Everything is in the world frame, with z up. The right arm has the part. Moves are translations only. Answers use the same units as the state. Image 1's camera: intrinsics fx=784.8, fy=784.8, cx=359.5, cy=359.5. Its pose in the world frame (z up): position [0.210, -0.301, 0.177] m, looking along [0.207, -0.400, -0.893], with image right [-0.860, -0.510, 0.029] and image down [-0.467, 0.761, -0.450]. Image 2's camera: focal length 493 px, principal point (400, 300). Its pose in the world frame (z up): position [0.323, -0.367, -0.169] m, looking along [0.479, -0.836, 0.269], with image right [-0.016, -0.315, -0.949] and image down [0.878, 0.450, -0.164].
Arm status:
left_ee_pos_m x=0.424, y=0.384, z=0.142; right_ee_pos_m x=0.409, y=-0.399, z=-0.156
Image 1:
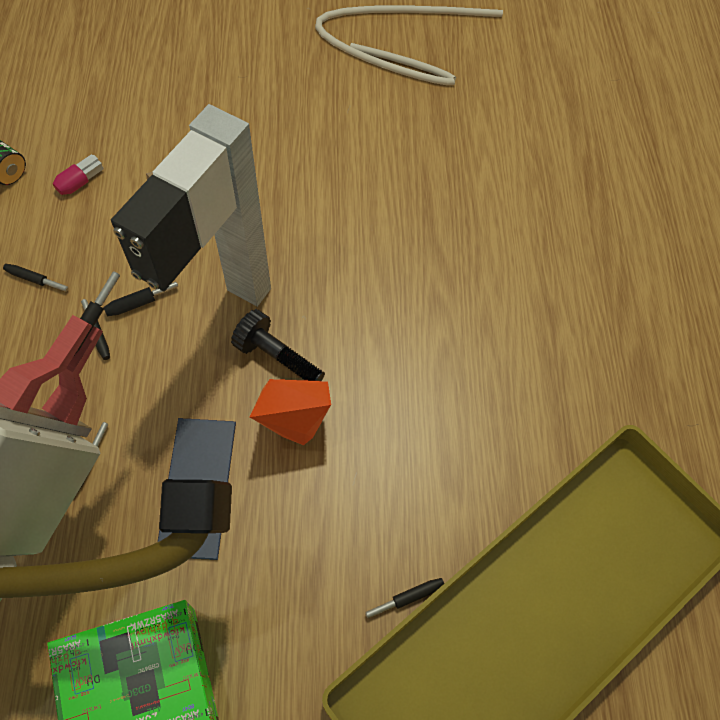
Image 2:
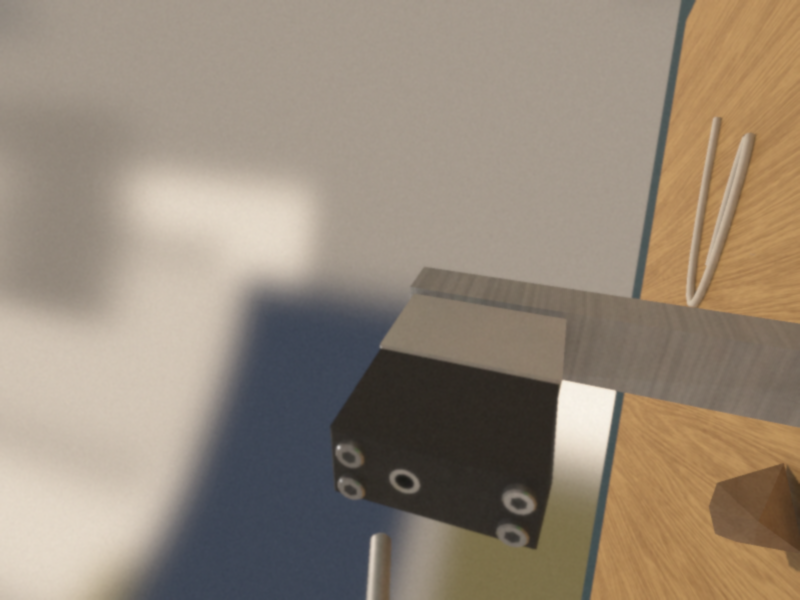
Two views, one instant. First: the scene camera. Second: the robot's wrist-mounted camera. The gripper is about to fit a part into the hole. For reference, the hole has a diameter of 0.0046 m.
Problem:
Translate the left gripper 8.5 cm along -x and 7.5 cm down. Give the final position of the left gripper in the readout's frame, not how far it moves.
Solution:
x=0.339, y=0.384, z=0.067
